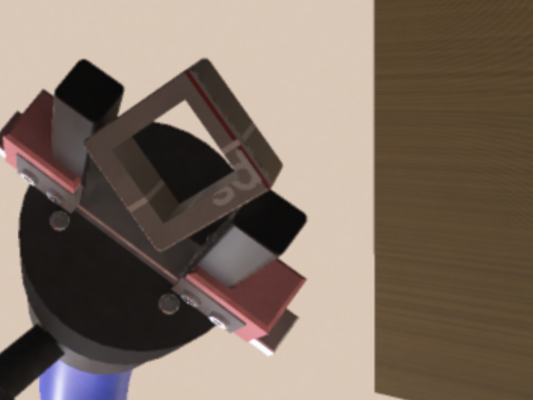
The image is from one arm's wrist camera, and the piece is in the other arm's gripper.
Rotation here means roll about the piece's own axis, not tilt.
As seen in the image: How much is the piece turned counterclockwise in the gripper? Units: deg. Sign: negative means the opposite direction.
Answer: -21
